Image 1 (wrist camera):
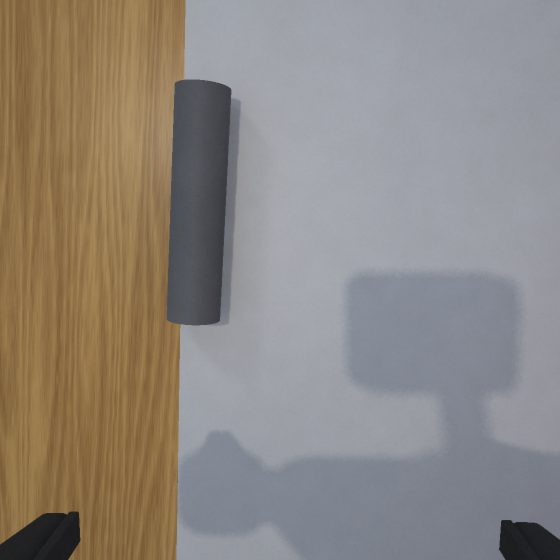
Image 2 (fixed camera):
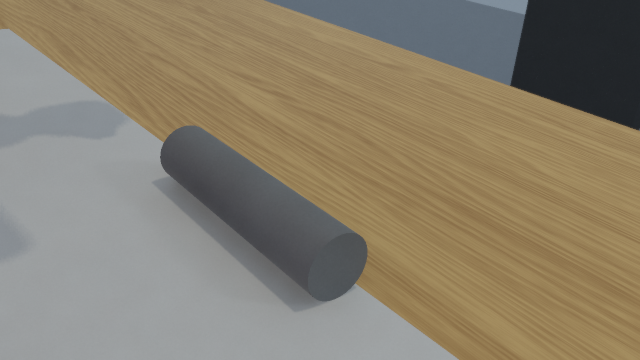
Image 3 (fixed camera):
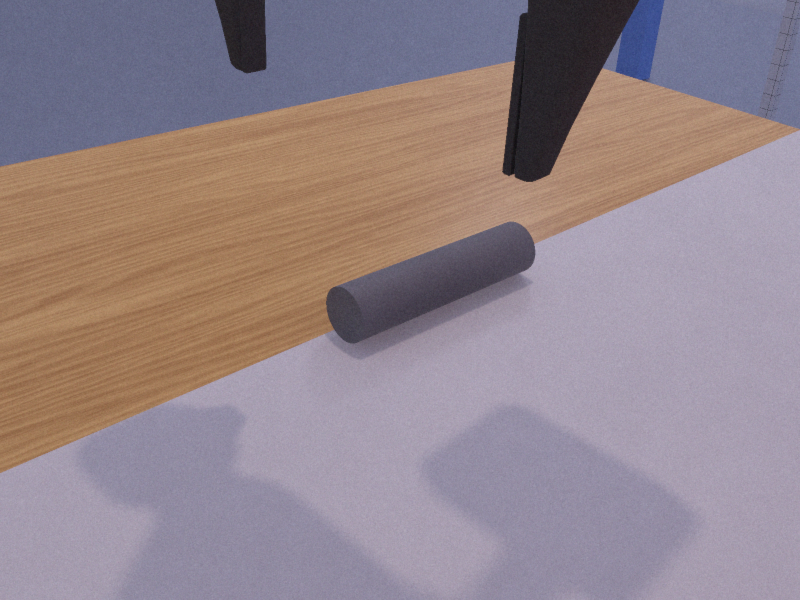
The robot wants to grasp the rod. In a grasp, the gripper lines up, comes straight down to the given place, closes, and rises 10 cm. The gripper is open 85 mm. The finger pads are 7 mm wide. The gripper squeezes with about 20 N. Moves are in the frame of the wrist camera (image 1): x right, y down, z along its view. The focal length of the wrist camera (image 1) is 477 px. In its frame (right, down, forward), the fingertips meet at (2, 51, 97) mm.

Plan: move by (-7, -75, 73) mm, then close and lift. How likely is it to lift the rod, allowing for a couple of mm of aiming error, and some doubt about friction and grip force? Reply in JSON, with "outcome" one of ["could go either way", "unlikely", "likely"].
{"outcome": "likely"}

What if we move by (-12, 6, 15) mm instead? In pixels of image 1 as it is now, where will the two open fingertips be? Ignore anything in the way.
(56, 518) and (416, 525)

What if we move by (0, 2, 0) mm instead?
(80, 537) and (499, 545)

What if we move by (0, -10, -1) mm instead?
(78, 477) and (502, 485)

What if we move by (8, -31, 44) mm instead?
(168, 346) and (457, 350)

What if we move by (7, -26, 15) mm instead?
(136, 382) and (500, 387)
